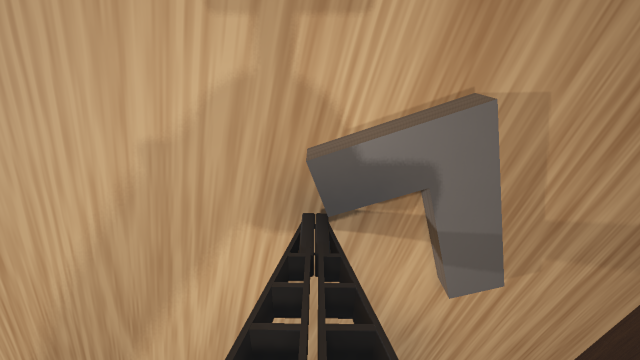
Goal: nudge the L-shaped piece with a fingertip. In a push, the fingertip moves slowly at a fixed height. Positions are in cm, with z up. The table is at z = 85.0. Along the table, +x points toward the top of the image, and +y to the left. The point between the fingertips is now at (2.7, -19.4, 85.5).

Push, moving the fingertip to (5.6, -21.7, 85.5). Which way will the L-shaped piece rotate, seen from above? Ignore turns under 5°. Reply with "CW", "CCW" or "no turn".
CW

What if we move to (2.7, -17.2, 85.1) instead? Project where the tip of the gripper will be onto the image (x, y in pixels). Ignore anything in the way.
(271, 218)

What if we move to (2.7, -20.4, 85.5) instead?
(335, 223)
